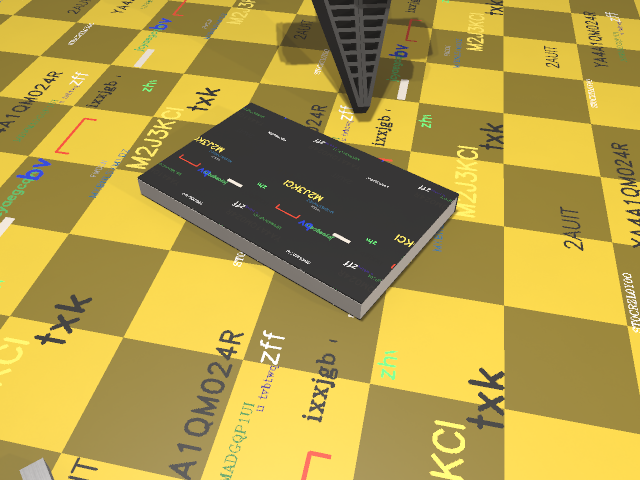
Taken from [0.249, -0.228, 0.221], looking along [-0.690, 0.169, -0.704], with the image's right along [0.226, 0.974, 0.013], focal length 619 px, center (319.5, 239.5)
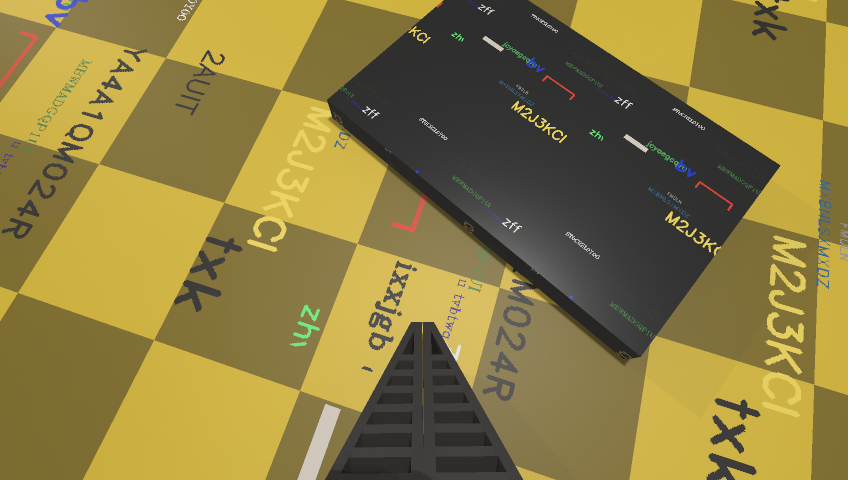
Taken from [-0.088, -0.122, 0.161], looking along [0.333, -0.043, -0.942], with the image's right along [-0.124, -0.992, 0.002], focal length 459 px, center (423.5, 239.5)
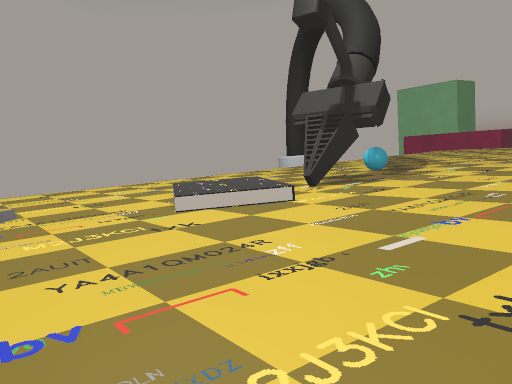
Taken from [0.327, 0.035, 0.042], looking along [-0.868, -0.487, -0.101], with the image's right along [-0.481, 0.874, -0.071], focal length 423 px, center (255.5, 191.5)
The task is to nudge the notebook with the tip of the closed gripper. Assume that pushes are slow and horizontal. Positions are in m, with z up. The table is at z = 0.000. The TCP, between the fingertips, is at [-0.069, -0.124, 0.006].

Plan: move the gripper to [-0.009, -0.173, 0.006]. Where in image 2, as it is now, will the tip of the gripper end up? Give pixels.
[530, 167]

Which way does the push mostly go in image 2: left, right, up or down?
up

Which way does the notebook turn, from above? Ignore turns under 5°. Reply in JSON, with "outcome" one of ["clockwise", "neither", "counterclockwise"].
{"outcome": "neither"}

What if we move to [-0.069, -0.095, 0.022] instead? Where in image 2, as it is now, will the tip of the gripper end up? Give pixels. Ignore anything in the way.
[324, 347]
